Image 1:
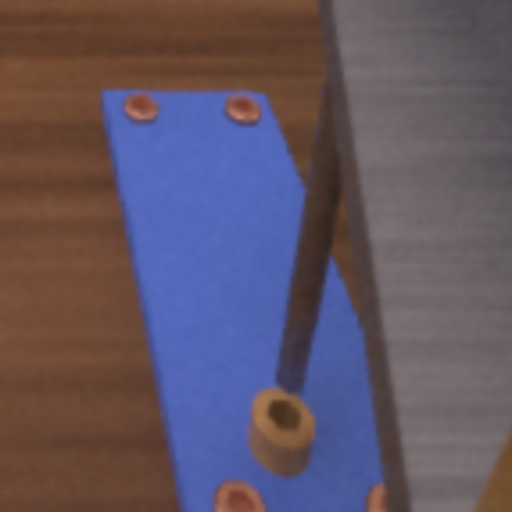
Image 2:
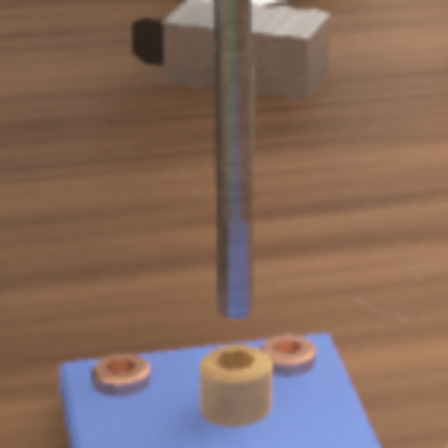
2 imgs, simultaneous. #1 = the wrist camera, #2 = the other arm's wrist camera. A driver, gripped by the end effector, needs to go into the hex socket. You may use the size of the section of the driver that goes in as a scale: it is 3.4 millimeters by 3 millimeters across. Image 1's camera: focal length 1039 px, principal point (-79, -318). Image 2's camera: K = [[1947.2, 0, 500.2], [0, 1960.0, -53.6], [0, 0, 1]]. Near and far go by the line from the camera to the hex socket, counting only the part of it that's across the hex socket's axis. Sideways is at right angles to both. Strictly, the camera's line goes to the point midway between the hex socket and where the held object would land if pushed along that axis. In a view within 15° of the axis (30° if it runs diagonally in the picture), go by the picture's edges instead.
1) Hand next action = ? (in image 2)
It's lined up and straight, so slide it straight in.
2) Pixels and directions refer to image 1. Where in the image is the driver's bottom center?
(289, 382)
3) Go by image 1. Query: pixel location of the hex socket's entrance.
(284, 414)
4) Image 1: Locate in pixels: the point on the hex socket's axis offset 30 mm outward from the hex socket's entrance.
(318, 211)
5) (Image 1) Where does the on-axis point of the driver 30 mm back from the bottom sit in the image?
(326, 173)
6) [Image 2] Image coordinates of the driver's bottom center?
(235, 312)
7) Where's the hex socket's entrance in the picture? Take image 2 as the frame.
(235, 360)
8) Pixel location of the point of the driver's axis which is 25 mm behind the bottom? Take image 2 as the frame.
(233, 64)
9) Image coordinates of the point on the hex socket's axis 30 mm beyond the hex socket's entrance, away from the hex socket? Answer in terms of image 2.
(235, 65)
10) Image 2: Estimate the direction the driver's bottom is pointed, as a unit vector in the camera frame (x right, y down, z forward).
[-0.03, 0.95, 0.30]
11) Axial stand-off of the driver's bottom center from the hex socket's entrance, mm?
5.1 mm
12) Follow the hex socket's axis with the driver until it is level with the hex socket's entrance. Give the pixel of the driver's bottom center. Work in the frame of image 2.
(235, 360)
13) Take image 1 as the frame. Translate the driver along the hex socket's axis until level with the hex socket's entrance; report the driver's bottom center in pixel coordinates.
(284, 414)
